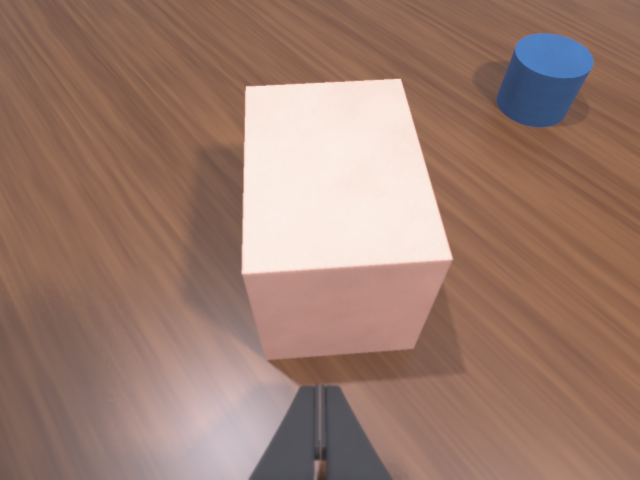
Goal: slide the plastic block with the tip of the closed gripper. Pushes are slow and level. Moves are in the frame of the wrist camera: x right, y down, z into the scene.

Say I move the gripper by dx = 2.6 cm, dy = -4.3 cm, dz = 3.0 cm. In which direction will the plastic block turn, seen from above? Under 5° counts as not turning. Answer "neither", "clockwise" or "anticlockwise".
anticlockwise
